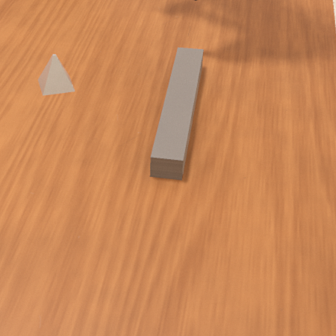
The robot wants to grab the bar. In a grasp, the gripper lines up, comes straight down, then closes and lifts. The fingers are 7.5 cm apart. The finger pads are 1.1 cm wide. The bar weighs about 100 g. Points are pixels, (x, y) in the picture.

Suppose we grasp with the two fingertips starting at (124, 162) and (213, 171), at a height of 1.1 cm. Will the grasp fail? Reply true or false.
false
